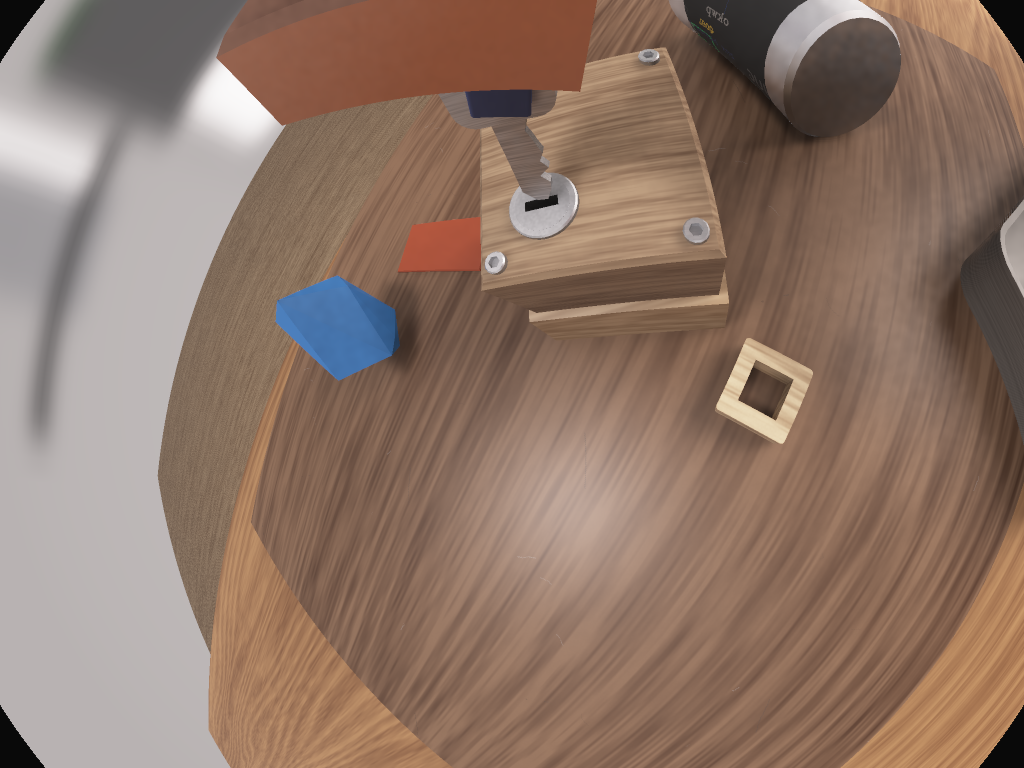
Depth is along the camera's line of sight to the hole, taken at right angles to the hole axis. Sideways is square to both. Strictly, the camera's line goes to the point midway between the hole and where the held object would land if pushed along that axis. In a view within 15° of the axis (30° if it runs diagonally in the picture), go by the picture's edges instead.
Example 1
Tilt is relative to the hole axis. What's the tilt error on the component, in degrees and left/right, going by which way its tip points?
16.7° left
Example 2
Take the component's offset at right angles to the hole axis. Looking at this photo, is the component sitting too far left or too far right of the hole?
It's sitting too far right.
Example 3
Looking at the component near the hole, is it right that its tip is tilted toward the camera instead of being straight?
Yes
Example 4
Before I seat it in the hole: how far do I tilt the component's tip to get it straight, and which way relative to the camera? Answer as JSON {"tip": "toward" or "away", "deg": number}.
{"tip": "away", "deg": 12.2}
